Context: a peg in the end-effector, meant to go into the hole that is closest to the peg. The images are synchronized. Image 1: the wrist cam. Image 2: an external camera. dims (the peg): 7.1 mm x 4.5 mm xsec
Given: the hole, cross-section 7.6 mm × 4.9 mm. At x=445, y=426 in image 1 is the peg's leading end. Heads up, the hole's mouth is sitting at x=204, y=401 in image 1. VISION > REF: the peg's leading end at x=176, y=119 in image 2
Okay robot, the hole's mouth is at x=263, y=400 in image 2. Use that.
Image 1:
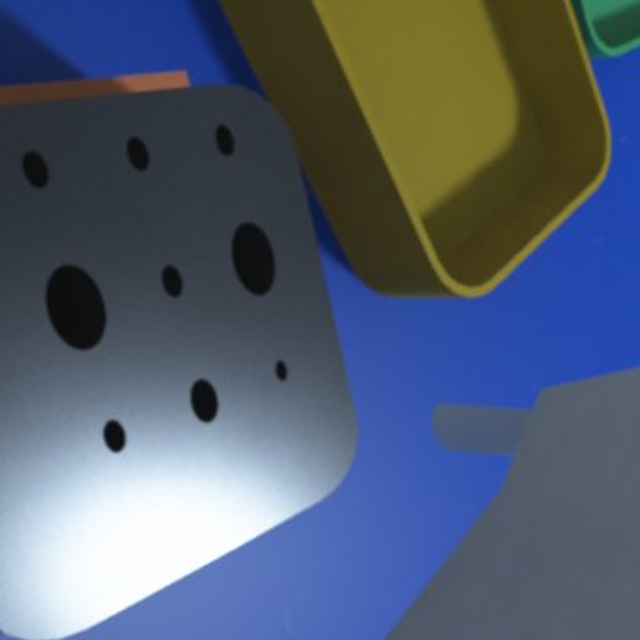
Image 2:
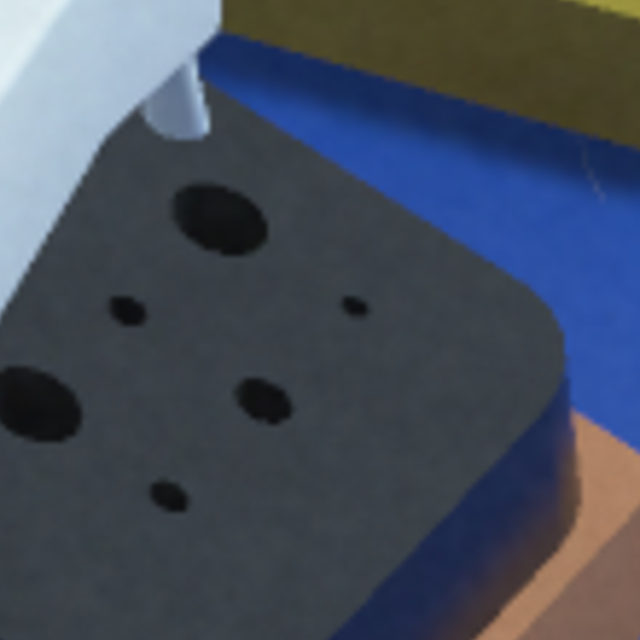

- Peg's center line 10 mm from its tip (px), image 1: x=502, y=431
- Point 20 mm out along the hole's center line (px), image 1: x=289, y=407
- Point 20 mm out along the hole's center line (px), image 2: x=239, y=297
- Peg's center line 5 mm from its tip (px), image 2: x=169, y=88
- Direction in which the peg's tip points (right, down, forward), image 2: [0.02, 0.48, 0.88]
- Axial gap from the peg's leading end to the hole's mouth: 54.3 mm
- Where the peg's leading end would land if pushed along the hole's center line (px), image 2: x=245, y=418
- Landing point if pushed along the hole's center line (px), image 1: x=188, y=407
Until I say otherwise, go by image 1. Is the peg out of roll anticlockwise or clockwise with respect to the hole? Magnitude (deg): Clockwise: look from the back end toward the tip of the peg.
Anticlockwise, 13 degrees
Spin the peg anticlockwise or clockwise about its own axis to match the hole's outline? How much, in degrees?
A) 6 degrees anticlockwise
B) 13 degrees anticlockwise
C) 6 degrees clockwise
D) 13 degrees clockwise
D
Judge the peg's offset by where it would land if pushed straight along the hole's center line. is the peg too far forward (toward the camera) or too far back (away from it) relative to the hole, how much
too far forward, 2.7 mm
